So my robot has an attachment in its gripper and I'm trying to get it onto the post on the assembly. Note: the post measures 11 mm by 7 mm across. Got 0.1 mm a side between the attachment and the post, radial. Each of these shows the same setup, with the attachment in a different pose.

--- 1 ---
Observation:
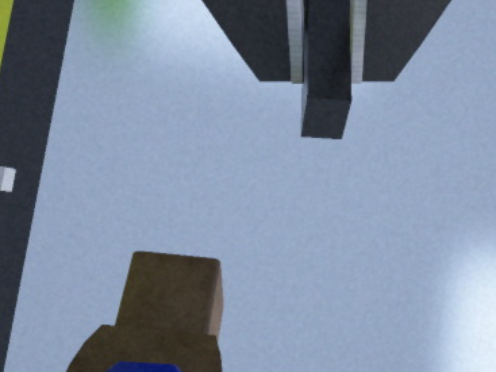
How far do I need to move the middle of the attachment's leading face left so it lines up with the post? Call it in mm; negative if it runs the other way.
-20.2
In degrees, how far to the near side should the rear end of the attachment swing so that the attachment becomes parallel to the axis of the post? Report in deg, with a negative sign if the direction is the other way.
-4
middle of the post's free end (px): (325, 119)

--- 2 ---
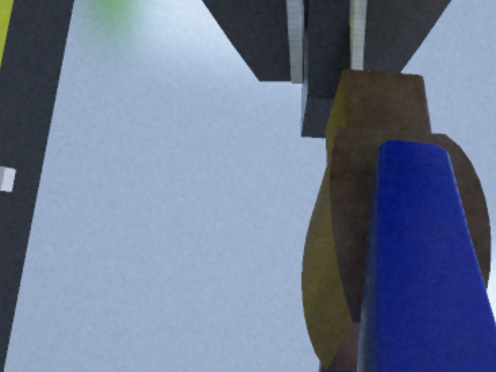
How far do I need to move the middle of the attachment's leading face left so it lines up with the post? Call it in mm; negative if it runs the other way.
7.3
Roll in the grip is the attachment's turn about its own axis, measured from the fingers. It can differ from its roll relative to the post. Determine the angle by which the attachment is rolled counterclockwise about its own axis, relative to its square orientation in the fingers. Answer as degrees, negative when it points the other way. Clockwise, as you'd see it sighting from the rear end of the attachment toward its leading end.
0
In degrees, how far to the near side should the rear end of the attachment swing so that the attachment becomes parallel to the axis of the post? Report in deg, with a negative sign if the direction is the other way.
-2
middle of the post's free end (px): (325, 119)

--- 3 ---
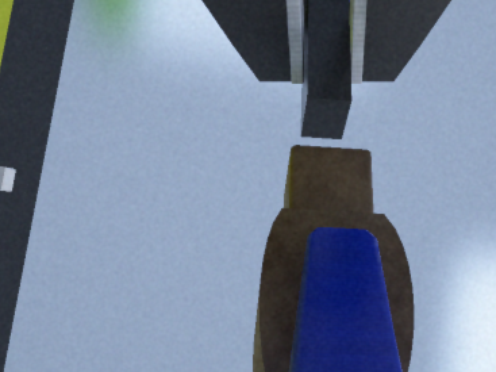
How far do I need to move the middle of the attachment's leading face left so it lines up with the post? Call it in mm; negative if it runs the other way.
0.0
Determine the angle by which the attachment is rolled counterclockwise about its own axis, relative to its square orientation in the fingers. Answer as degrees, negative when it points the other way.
0
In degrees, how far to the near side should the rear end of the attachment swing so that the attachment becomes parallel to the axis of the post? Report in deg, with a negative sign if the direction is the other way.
0
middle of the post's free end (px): (325, 119)

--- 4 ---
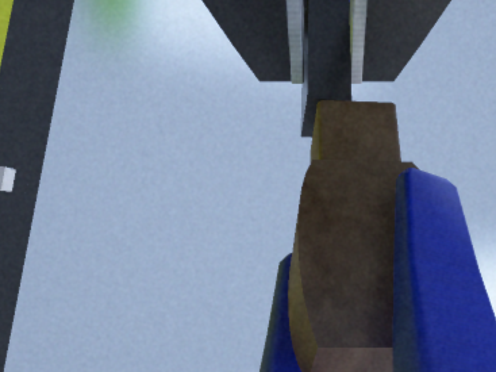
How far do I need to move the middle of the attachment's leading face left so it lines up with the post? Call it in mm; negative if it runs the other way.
4.0
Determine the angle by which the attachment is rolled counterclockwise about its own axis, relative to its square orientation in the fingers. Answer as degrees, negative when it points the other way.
26
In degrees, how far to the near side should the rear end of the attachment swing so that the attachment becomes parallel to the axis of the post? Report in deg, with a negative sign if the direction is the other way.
1
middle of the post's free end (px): (325, 119)

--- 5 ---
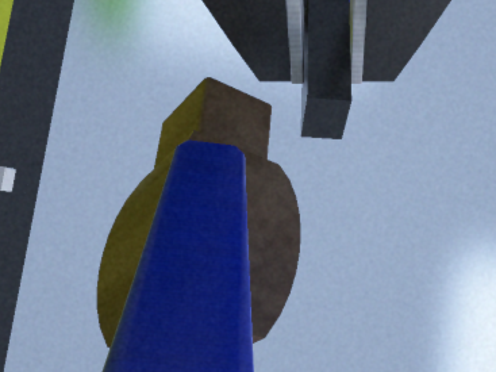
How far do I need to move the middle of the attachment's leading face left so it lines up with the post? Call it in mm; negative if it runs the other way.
-17.4
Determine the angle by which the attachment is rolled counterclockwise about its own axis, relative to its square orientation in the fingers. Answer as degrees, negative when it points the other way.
-26
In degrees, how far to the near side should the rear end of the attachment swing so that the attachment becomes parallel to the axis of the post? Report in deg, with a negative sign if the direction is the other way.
-1
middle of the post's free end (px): (325, 119)

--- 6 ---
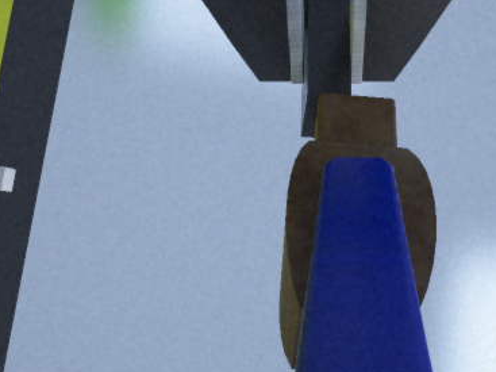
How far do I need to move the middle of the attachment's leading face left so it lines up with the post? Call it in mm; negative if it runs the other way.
4.3
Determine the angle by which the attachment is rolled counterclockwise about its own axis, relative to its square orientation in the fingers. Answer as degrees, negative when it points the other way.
-5
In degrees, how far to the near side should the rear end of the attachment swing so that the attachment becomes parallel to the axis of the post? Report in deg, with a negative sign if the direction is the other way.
-8
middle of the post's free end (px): (325, 119)

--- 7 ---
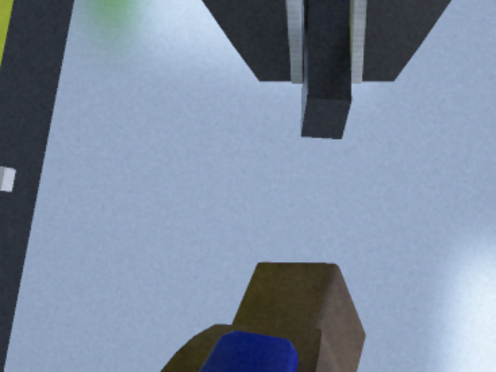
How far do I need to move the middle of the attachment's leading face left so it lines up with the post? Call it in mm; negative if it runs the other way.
-1.7
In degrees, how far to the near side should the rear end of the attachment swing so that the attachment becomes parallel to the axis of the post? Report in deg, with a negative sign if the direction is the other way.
-16
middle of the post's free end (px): (325, 119)
